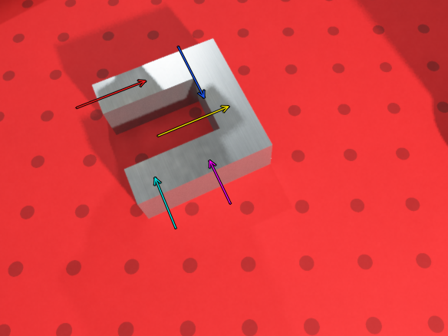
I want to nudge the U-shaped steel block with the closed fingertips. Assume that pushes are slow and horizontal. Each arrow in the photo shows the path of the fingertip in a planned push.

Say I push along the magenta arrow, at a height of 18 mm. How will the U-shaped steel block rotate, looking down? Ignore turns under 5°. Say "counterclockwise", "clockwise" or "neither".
neither
